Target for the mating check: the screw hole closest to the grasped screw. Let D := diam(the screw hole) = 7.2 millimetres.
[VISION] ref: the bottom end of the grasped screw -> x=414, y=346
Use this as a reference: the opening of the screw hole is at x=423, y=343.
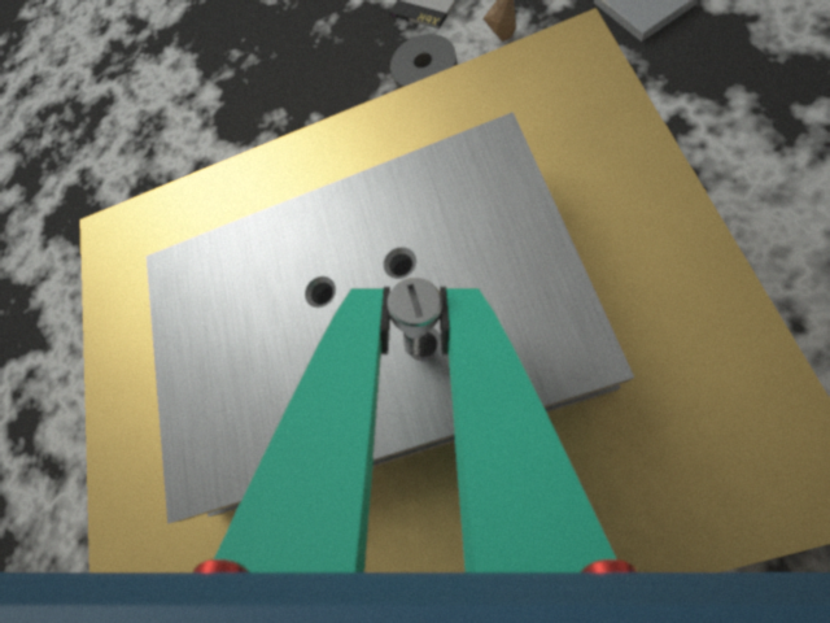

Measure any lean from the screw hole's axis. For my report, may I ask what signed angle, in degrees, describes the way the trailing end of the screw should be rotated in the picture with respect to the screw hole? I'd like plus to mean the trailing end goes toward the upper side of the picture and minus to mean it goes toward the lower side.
-5°
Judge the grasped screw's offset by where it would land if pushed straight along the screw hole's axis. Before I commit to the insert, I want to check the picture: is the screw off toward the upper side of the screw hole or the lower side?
It's off toward the lower side in the picture.
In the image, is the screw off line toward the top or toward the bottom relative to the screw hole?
Toward the bottom
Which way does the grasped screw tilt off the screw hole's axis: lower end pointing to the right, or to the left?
left
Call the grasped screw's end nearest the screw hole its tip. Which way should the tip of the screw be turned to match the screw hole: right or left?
Right
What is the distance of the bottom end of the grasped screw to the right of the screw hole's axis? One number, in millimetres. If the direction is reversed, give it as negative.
-2
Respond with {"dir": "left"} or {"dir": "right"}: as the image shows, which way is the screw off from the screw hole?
{"dir": "left"}
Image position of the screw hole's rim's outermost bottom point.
x=423, y=356
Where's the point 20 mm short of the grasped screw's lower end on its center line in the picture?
x=414, y=318
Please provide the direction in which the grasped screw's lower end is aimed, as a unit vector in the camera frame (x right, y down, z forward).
[0.00, 0.38, 0.92]
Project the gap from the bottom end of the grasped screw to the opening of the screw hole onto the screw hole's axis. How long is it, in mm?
2 mm
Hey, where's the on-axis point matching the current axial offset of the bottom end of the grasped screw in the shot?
x=422, y=341
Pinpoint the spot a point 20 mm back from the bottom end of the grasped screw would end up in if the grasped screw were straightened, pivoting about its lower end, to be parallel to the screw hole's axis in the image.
x=395, y=326
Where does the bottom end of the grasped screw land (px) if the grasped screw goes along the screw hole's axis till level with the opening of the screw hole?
x=416, y=348
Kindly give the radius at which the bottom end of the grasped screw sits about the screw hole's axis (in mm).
2
